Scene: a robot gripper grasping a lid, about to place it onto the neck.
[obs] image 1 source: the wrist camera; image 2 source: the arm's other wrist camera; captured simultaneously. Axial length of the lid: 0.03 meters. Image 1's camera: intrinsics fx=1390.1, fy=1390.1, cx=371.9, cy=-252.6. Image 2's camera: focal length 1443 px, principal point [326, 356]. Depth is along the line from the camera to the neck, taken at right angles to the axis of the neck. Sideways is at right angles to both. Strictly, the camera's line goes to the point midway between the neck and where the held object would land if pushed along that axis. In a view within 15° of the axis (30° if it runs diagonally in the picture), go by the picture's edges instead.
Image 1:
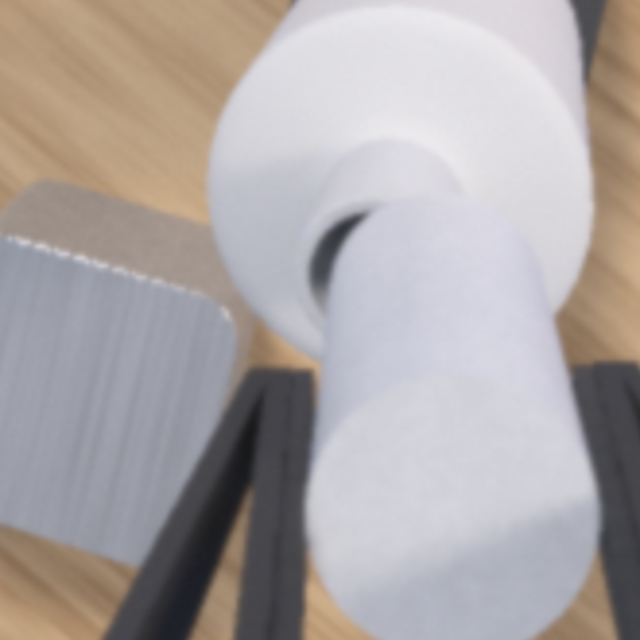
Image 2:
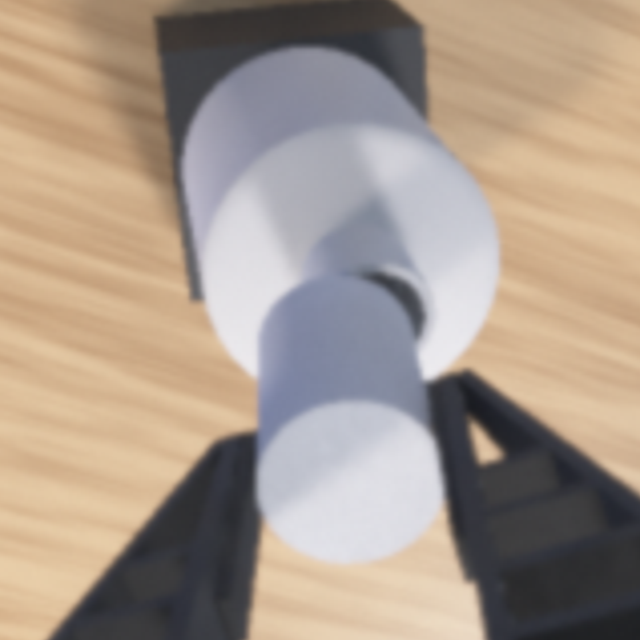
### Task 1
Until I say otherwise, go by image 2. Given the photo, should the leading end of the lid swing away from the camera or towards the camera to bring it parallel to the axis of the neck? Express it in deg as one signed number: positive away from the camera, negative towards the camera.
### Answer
0.9
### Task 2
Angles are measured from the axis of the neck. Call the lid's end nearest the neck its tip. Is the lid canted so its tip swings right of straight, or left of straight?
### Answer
Right
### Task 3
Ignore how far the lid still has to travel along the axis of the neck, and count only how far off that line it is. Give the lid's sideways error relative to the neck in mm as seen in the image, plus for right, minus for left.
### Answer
-5.5 mm
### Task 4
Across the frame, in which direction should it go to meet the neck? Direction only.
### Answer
right
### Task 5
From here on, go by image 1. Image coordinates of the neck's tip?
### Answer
[375, 277]
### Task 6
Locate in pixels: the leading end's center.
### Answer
[437, 297]
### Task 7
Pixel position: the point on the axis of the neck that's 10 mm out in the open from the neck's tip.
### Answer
[359, 335]
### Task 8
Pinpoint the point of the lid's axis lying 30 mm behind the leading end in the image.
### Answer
[452, 517]
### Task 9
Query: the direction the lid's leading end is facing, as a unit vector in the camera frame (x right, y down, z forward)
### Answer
[0.02, -0.05, 1.00]
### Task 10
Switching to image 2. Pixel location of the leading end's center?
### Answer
[335, 346]
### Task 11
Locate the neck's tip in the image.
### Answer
[376, 319]
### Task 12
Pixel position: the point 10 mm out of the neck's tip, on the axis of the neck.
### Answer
[392, 352]
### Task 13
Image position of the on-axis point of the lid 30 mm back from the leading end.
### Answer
[351, 484]
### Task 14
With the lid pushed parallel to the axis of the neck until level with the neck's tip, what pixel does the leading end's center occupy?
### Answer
[331, 335]
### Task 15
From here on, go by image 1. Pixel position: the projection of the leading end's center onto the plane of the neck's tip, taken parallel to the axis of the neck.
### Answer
[440, 279]
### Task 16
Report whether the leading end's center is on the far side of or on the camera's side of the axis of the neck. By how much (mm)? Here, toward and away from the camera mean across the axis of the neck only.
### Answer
Camera's side, 1.3 mm
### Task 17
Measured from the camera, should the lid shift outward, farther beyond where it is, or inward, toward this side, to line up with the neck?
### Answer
Outward
